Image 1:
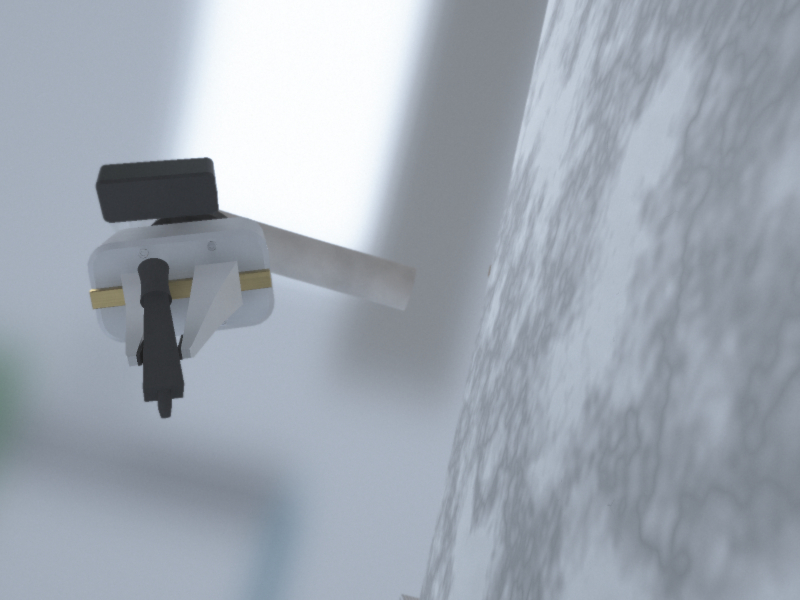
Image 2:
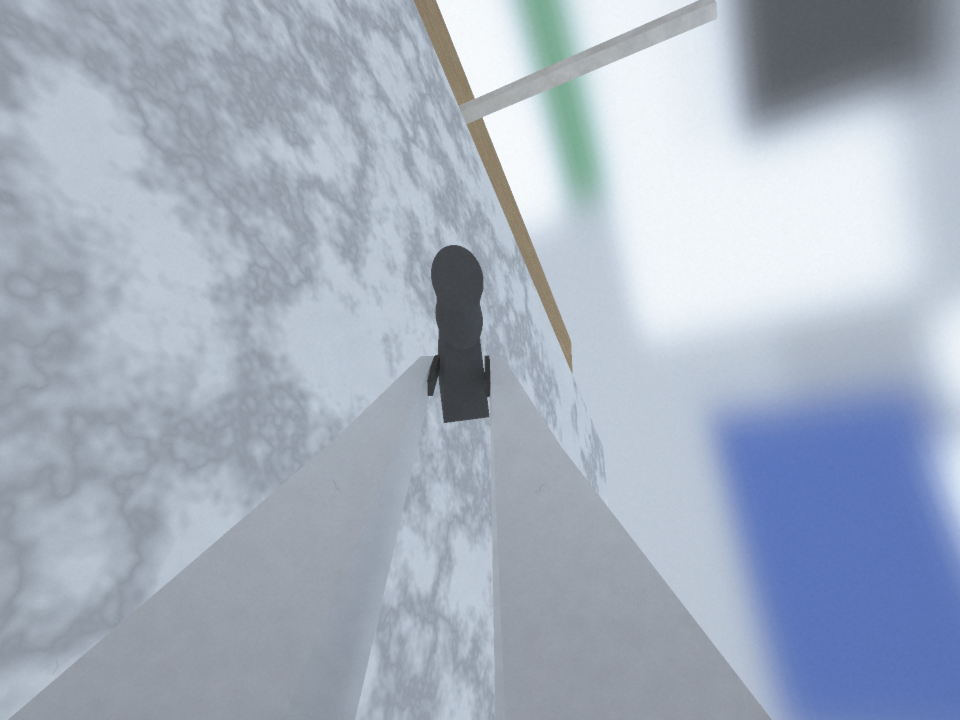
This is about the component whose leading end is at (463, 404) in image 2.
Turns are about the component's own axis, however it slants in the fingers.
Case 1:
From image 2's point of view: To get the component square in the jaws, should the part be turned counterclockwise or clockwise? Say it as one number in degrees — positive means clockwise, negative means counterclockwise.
9
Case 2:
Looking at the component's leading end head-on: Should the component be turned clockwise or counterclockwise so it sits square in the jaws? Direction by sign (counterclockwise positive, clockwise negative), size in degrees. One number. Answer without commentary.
9
